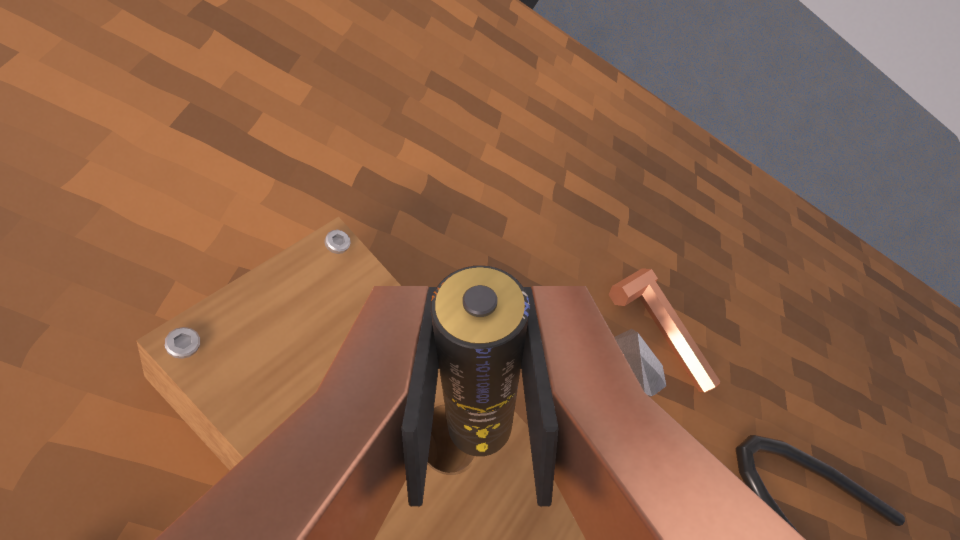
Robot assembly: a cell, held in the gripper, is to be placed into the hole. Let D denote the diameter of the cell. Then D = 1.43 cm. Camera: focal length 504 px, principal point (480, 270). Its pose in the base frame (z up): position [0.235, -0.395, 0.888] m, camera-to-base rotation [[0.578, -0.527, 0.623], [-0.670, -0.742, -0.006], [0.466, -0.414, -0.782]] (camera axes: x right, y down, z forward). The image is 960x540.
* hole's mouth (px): (450, 437)
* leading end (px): (479, 424)
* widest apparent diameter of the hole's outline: 69 px
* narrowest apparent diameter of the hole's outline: 59 px
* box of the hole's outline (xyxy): [419, 403, 479, 472]
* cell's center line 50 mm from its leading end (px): (479, 303)
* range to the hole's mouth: 12.5 cm
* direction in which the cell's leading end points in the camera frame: [0.00, 0.60, 0.80]
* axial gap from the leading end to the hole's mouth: 10 mm
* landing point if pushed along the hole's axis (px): (461, 431)
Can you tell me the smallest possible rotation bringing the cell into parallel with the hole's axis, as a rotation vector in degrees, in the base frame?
[27, 11, 0]
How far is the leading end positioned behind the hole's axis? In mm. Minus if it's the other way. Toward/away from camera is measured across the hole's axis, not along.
+3
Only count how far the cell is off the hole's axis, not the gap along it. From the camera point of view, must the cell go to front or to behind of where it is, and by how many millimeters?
To front, 3 mm
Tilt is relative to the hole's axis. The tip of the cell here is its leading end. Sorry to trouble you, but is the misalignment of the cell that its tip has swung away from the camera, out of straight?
Yes
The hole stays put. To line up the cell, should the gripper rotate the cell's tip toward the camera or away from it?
Rotate the tip 22.9° toward the camera.
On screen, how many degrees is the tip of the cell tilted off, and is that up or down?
18.2°, down
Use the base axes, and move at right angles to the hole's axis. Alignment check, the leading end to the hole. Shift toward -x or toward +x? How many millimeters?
-x, 3 mm
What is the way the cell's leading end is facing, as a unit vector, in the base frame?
[0.19, -0.45, -0.87]
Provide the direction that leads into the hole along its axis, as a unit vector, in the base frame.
[0.00, 0.00, -1.00]
